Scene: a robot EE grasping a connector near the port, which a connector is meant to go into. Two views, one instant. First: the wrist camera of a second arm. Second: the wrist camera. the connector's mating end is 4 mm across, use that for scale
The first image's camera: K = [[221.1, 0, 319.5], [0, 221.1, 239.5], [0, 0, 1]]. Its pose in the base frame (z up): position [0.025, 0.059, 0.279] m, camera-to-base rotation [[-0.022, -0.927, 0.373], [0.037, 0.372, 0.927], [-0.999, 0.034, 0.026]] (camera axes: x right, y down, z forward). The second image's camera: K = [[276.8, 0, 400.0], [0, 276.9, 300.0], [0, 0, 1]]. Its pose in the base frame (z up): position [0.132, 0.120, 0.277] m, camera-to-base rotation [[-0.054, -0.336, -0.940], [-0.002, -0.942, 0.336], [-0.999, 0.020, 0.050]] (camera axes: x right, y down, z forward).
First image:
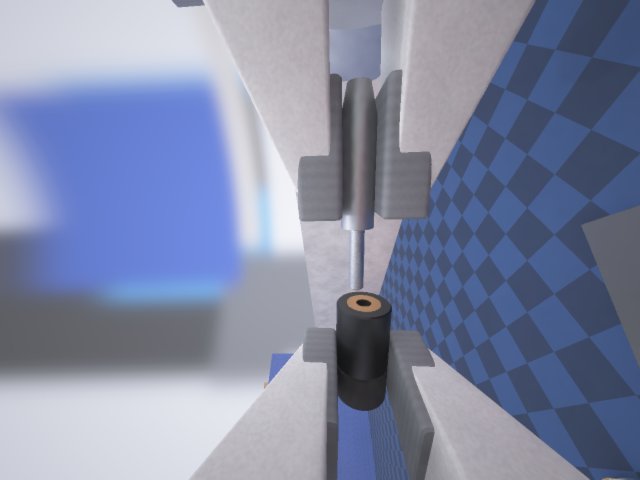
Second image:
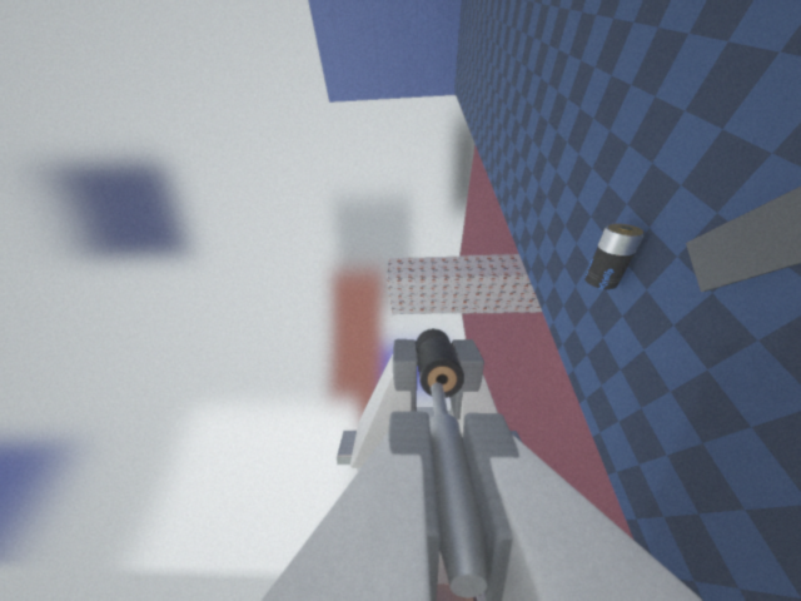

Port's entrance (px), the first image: [363, 302]
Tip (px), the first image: [356, 288]
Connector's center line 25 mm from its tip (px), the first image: [357, 200]
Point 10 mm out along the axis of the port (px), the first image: [365, 270]
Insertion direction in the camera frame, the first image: [0.00, 0.98, 0.22]
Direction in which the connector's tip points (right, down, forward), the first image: [0.03, 0.96, 0.26]
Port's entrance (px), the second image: [442, 379]
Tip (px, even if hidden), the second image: [437, 386]
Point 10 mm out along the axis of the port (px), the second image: [446, 396]
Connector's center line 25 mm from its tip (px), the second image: [446, 447]
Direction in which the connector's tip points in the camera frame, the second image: [0.03, -0.30, 0.95]
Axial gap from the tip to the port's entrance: 4.6 mm
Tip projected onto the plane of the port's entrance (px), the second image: [435, 379]
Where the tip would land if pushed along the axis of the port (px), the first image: [355, 302]
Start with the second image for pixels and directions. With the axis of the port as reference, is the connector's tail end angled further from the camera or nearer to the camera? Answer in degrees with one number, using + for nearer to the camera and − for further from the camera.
-2.3
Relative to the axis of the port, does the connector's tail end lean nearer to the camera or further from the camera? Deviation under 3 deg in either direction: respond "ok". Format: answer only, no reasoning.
ok
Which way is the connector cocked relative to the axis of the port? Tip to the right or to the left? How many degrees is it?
2.1 deg right
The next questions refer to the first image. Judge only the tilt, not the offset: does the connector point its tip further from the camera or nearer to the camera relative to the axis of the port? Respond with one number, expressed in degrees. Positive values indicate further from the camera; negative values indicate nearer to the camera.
+3.0
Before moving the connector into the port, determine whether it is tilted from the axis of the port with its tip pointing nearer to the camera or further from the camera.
Further
